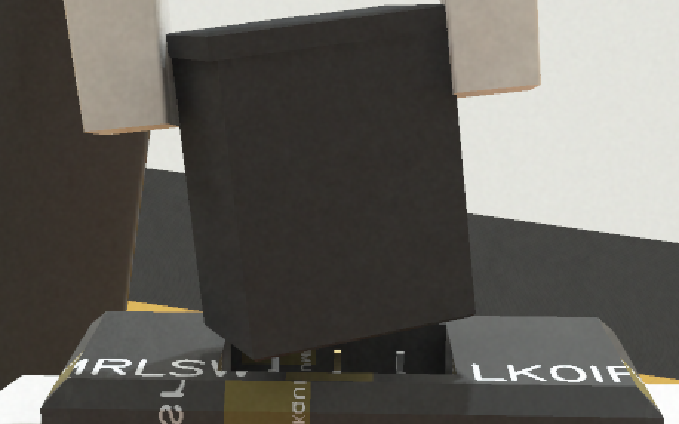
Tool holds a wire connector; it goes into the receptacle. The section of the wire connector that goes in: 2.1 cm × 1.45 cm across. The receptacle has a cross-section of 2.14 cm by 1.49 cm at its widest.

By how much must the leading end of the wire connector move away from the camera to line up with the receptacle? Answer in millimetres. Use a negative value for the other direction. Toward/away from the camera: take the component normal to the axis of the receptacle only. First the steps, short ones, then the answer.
Leading end at (336, 322), receptacle at (337, 346)
Gap along the axis ≈ 3.3 mm
Pushed straight in, it lands at (336, 357)
Its miss has a component of 10.8 px nearer to the camera
Scale that way ≈ 3.43 px/mm
Offset = 10.8 / 3.43 = 3.1 mm
=> 3.1

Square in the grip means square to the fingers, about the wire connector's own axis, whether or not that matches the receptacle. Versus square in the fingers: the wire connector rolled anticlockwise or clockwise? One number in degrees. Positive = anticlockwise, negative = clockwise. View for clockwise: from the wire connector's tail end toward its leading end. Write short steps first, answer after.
Across its leading end, its midline runs from (227, 344) to (440, 301)
Square in the fingers, that would run from (223, 333) to (451, 311)
So it's rolled about 23° anticlockwise
=> 23

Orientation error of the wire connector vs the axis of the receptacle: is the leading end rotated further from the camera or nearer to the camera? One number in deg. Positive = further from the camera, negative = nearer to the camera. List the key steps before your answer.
If it were straight, the wire connector would be seen about 73° from end-on
It's seen about 75° from end-on
Its tail end leans 75 - 73 = 2° further from the camera, so its leading end points nearer to the camera
=> -2

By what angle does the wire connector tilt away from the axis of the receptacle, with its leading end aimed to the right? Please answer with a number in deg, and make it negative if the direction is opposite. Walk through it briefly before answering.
Leading end at (336, 322)
20 mm back along its center line: (313, 105)
If it were straight, that would be at (338, 105)
The difference has a component of 25.3 px to the left
At about 11.32 px/mm, that's 25.3 / 11.32 = 2.2 mm
Its tail end leans asin(2.2 / 20) = 6° that way, so its leading end points to the right
=> 6

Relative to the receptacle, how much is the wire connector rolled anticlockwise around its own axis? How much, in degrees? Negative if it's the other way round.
23

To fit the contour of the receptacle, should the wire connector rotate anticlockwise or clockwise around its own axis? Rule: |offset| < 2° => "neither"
clockwise

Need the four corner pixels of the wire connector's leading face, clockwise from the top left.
(204, 327), (408, 287), (476, 316), (253, 363)

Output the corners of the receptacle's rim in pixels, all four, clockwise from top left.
(230, 321), (446, 324), (456, 374), (216, 370)

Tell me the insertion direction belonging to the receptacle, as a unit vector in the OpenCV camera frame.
[0.00, 0.97, 0.23]

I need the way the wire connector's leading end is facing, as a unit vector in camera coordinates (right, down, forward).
[0.11, 0.98, 0.19]

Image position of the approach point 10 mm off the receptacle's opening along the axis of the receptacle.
(338, 243)

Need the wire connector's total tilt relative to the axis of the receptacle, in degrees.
7
